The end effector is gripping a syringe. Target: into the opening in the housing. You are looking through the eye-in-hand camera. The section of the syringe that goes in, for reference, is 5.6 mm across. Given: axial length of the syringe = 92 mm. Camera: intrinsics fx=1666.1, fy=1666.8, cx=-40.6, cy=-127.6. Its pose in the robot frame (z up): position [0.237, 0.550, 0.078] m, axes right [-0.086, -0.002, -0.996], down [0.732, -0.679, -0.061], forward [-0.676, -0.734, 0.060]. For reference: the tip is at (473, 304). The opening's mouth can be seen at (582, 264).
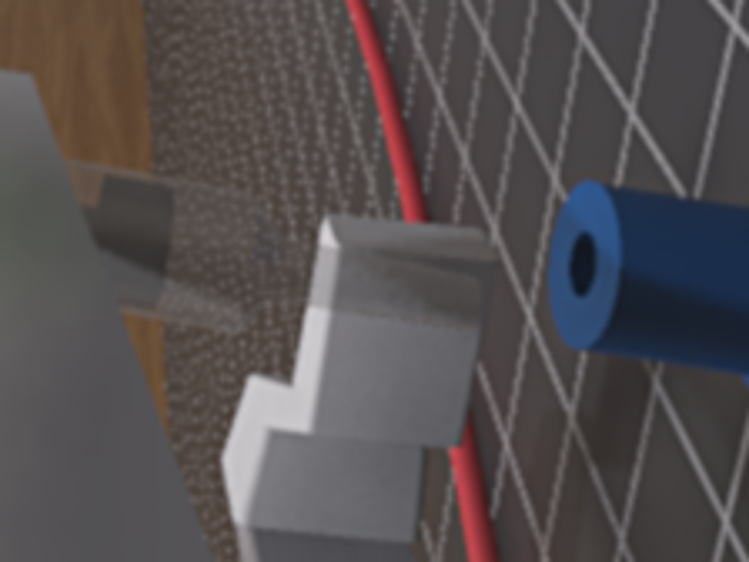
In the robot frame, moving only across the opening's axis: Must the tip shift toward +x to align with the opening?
No
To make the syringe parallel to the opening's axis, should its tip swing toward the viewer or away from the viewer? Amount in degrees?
Away, 4°
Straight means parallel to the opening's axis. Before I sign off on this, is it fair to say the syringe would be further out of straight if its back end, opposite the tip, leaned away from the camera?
Yes
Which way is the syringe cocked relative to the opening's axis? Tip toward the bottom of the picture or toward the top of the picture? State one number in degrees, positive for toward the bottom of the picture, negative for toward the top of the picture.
1
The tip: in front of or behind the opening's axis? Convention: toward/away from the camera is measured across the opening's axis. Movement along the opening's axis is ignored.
In front
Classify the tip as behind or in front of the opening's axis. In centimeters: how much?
In front, 0.61 cm
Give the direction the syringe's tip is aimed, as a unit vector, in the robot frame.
[0.08, -0.08, -0.99]
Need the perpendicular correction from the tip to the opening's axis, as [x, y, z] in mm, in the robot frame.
[-7.5, -2.6, 0.2]
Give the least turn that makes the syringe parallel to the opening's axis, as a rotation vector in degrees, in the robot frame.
[-3, 3, -1]
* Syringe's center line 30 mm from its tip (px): (129, 241)
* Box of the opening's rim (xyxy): [568, 230, 597, 298]
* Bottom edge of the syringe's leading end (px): (470, 331)
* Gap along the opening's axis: 1.19 cm
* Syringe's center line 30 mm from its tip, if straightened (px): (131, 251)
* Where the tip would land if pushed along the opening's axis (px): (607, 326)
